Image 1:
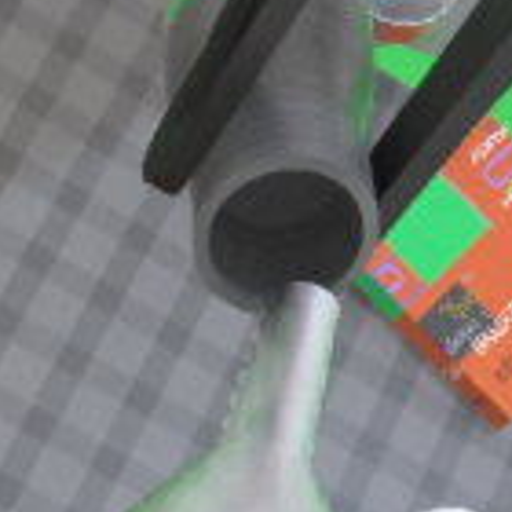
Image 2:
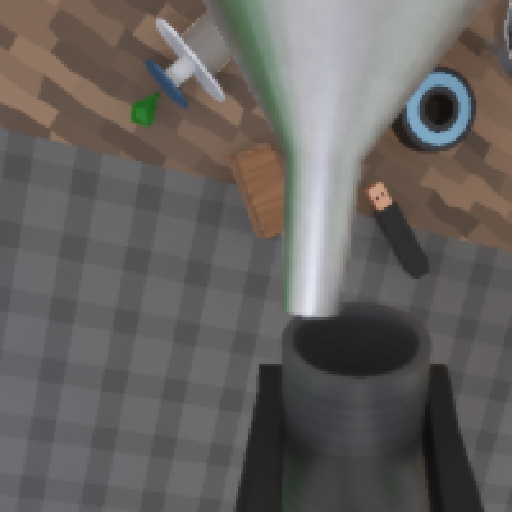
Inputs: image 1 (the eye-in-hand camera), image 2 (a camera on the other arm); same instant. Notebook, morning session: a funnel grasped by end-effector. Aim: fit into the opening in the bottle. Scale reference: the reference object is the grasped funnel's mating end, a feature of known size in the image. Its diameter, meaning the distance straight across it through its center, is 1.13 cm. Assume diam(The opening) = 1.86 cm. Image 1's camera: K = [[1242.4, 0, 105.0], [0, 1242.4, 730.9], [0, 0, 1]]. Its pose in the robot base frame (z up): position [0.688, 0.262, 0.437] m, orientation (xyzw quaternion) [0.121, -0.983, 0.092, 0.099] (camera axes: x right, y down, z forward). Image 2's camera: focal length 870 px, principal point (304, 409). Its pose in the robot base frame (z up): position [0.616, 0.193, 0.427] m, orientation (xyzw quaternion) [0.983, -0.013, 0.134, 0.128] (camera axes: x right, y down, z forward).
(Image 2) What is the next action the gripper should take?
Swing the funnel's back end 4° left and 21° towards the camera, pivoting on its tip. Move the funnel 6.9 mm right and 5.1 mm towards the camera. Then slide it straight in.
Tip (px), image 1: (302, 305)
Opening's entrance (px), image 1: (285, 240)
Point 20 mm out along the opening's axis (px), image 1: (296, 355)
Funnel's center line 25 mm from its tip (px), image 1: (256, 480)
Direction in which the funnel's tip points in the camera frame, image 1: [0.26, -0.93, 0.27]
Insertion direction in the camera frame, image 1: [0.01, -0.85, 0.53]
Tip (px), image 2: (310, 310)
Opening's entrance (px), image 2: (356, 340)
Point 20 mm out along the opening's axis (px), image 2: (361, 213)
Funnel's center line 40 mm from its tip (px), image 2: (334, 21)
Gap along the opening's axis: 1.8 mm
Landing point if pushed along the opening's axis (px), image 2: (310, 320)
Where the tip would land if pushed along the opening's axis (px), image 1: (301, 295)
